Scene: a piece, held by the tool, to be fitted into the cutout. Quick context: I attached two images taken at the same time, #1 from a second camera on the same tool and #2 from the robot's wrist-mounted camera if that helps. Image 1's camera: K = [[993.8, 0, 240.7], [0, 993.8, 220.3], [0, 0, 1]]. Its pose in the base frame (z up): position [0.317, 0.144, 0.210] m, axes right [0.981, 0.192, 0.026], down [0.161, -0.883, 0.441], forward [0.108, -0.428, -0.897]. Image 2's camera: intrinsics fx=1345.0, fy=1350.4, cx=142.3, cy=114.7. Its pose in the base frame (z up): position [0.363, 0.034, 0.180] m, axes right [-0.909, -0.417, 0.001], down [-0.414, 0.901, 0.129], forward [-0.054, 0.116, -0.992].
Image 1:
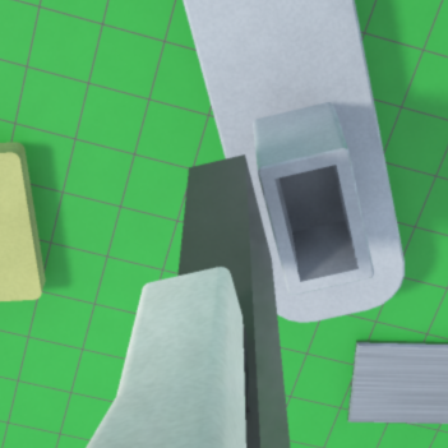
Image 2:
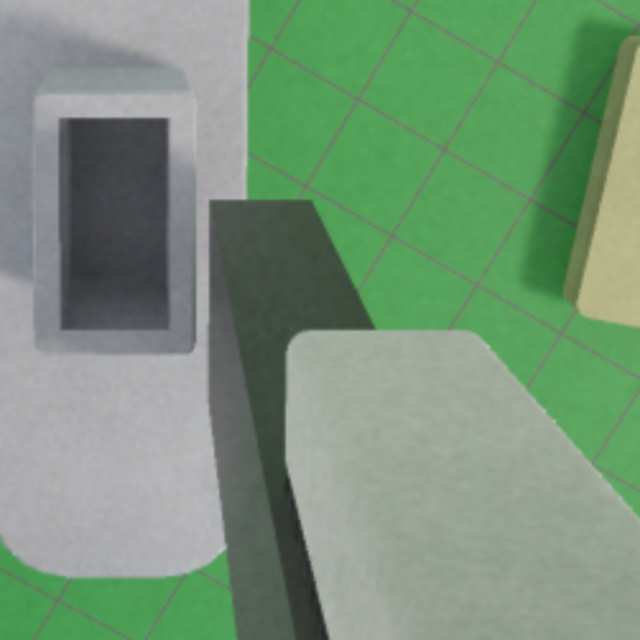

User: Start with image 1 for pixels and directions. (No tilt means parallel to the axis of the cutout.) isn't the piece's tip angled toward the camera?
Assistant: no
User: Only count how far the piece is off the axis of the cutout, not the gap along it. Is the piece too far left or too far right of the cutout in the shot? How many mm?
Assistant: Left, 16 mm
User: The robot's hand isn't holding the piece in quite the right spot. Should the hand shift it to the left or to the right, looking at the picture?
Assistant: It should shift it to the right.
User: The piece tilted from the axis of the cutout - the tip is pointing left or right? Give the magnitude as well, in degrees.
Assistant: 0°
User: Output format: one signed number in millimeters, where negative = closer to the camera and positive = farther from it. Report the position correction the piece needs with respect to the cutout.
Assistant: 6
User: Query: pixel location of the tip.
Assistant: (231, 214)
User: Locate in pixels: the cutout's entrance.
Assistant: (317, 225)
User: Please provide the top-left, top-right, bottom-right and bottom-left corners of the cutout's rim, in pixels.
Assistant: (274, 178), (336, 164), (358, 269), (300, 282)
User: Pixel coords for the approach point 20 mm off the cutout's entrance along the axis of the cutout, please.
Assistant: (328, 275)
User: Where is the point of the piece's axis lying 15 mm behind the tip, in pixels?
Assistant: (231, 246)
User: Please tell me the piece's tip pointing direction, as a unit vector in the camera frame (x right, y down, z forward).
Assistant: [-0.01, -0.39, 0.92]
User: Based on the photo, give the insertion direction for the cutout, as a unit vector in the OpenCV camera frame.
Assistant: [-0.03, -0.44, 0.90]
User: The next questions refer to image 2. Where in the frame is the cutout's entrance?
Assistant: (114, 225)
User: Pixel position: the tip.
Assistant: (259, 300)
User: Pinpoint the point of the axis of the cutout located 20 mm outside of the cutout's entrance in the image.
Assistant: (110, 270)
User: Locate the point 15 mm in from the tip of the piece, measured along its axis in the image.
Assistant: (272, 351)
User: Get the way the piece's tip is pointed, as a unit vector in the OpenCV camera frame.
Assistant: [0.00, -0.19, 0.98]
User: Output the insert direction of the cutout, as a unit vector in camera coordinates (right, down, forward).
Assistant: [0.00, -0.13, 0.99]
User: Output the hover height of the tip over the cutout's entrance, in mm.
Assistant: 3
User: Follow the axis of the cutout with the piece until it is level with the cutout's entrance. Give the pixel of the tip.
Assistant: (257, 294)
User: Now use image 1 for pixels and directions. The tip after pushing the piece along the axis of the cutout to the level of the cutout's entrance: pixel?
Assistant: (230, 208)
